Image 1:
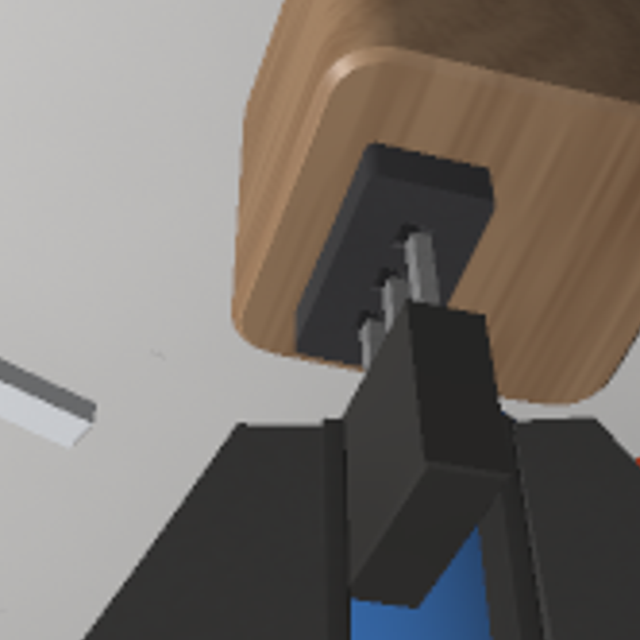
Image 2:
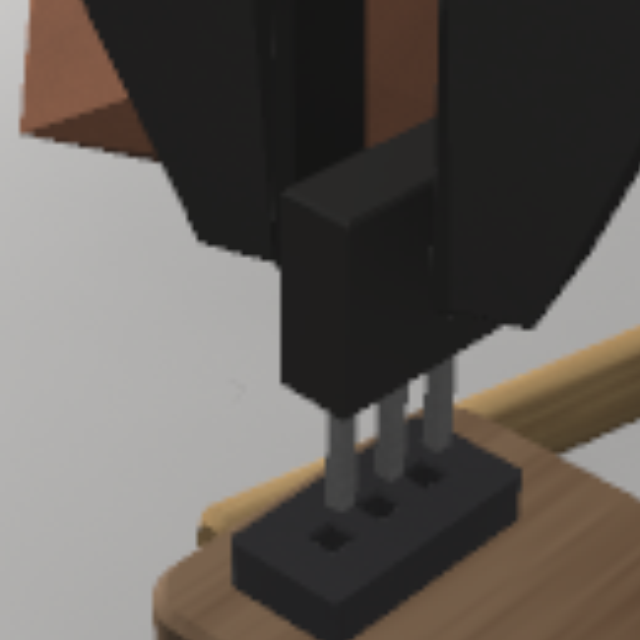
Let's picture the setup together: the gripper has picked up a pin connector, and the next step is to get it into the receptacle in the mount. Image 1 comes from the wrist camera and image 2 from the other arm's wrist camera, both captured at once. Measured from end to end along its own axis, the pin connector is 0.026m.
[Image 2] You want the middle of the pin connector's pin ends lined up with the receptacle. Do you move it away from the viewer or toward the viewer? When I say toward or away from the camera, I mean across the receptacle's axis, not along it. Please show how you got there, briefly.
Image 2: tip at [389, 473], receptacle at [379, 504]
Image 1: tip at [394, 285], receptacle at [392, 281]
Let g be the gap along the axis, d the offset away from image 2's camera, and s the offset to the right in image 2
s ≈ 0.7 mm
In image 2 it looks 2.3 mm out along the axis: 0.78 g + 0.62 d = 2.3
In image 1 it looks 0.3 mm out along the axis: 0.68 g - 0.69 d - 0.24 s = 0.3
Solving: g = 2.0 mm, d = 1.2 mm
Final answer: toward
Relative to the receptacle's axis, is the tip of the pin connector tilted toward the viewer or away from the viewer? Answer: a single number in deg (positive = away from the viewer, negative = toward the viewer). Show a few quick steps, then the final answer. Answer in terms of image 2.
If it were straight, the pin connector would be seen about 52° from end-on
It's seen about 51° from end-on
Its rear end leans 52 - 51 = 1° toward the viewer, so its tip points away from the viewer
Final answer: +1
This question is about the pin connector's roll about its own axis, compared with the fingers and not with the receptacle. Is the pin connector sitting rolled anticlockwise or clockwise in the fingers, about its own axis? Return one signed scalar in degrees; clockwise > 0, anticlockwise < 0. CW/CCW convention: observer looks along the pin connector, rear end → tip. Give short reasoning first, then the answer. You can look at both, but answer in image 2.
Across its tip, its midline runs from [381, 468] to [396, 477]
Square in the fingers, that would run from [379, 470] to [398, 476]
So it's rolled about 19° clockwise
Final answer: +19
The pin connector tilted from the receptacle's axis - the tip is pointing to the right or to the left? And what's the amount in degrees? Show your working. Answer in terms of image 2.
Tip at [389, 473]
20 mm back along its center line: [398, 241]
If it were straight, that would be at [394, 238]
The difference has a component of 4.4 px to the right
At about 14.83 px/mm, that's 4.4 / 14.83 = 0.3 mm
Its rear end leans asin(0.3 / 20) = 1° that way, so its tip points to the left
Final answer: 1° left
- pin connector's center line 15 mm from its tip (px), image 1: [409, 422]
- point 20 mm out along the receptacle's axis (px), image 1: [404, 464]
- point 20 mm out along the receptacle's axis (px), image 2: [384, 271]
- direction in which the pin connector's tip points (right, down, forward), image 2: [-0.01, 0.78, 0.63]
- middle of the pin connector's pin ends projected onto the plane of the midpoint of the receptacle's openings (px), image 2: [388, 494]
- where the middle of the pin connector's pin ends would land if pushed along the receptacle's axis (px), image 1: [393, 269]
